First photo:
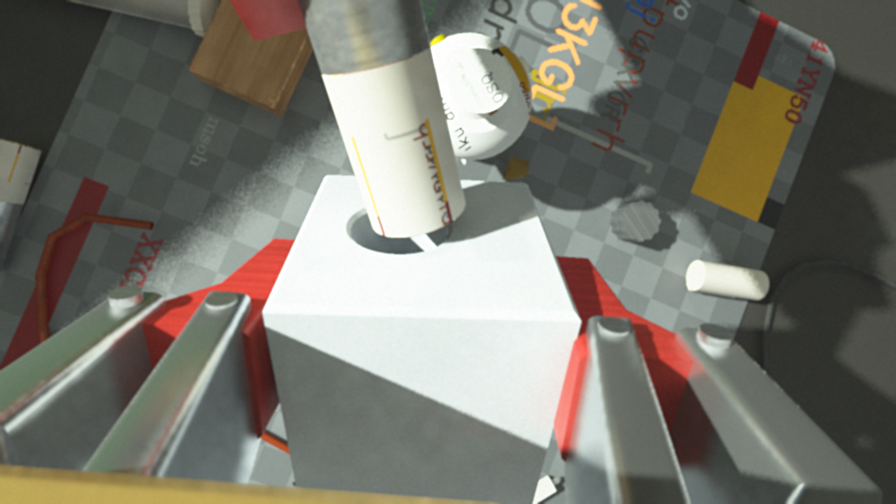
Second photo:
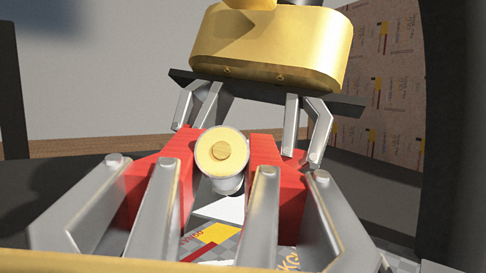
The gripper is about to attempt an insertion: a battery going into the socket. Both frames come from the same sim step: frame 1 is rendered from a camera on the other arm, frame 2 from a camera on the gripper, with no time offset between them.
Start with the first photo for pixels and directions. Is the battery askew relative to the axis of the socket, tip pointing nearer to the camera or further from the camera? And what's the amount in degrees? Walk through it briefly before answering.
If it were straight, the battery would be seen about 62° from end-on
It's seen about 65° from end-on
Its rear end leans 65 - 62 = 3° further from the camera, so its tip points nearer to the camera
Final answer: nearer, 3 degrees
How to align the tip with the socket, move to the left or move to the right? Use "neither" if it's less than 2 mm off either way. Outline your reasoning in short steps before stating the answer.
Tip at (419, 214), socket at (399, 225)
Gap along the axis ≈ 2.4 mm
Pushed straight in, it lands at (418, 225)
Its miss has a component of 19.3 px to the right
Scale that way ≈ 5.17 px/mm
Offset = 19.3 / 5.17 = 3.7 mm
Final answer: left
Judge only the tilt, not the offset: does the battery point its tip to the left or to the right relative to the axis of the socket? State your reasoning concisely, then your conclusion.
Tip at (419, 214)
30 mm back along its center line: (374, 51)
If it were straight, that would be at (423, 48)
The difference has a component of 49.6 px to the left
At about 6.26 px/mm, that's 49.6 / 6.26 = 7.9 mm
Its rear end leans asin(7.9 / 30) = 15° that way, so its tip points to the right
Final answer: right
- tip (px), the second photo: (226, 178)
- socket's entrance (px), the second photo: (233, 180)
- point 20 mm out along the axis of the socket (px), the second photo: (224, 170)
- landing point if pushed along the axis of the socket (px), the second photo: (227, 179)
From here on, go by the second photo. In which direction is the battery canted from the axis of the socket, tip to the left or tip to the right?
left
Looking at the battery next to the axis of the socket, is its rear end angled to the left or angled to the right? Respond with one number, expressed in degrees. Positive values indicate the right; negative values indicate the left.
14
